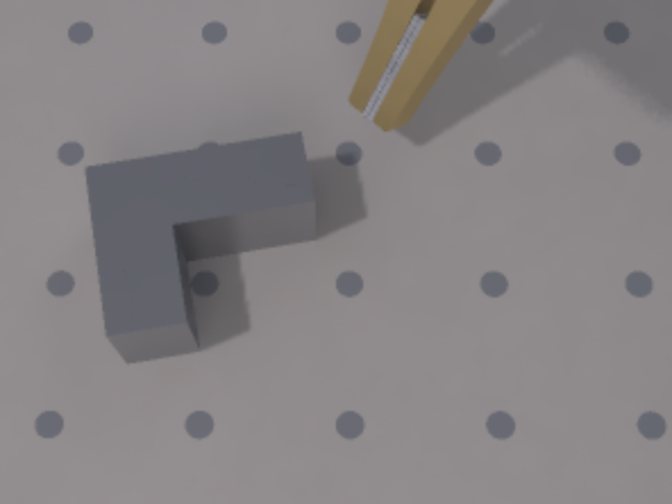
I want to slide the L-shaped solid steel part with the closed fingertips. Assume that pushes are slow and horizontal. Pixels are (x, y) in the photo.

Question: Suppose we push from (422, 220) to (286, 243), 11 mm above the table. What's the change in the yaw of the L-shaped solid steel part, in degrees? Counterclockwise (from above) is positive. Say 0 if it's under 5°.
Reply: 0
